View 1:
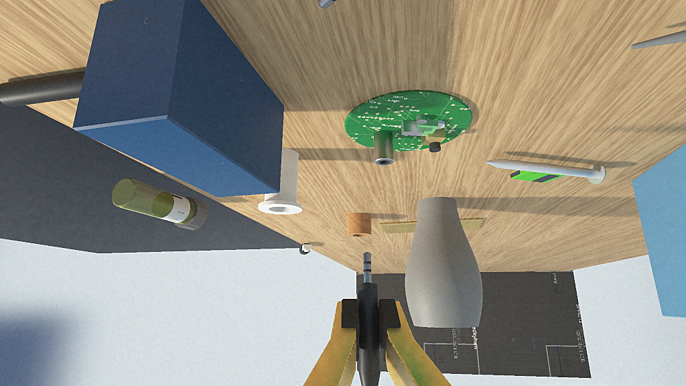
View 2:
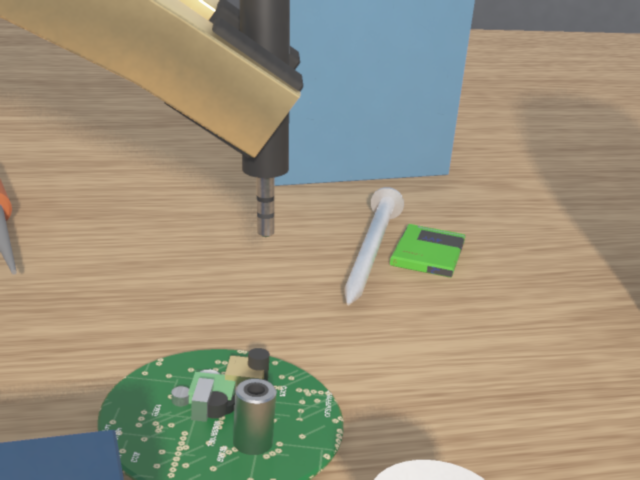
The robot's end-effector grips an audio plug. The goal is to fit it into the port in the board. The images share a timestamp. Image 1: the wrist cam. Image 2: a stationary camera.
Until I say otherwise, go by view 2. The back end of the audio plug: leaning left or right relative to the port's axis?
left

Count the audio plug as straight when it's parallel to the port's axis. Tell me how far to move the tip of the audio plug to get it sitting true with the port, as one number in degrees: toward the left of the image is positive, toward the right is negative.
3°

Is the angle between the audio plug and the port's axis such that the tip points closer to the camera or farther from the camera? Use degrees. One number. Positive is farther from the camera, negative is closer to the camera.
0

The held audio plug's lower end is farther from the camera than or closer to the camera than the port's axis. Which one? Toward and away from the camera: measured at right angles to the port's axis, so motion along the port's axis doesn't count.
closer
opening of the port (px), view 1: (384, 162)
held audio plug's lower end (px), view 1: (367, 252)
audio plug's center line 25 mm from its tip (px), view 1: (368, 310)
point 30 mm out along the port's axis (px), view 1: (386, 222)
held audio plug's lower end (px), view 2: (265, 234)
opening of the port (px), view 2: (256, 389)
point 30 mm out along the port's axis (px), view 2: (263, 274)
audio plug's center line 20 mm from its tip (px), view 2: (265, 140)
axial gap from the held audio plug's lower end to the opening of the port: 43.8 mm
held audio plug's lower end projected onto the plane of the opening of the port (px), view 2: (254, 413)
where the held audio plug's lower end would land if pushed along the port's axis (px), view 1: (365, 162)
